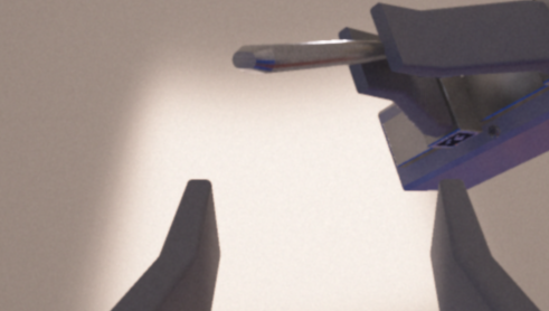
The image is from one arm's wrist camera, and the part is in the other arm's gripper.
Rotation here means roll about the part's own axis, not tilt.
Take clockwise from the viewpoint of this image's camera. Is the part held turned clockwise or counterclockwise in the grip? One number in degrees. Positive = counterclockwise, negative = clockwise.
-31
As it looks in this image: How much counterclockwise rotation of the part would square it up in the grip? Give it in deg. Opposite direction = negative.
31
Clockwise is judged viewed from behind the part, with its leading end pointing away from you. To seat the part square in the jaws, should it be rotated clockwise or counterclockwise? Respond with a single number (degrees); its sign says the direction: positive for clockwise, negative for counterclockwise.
31
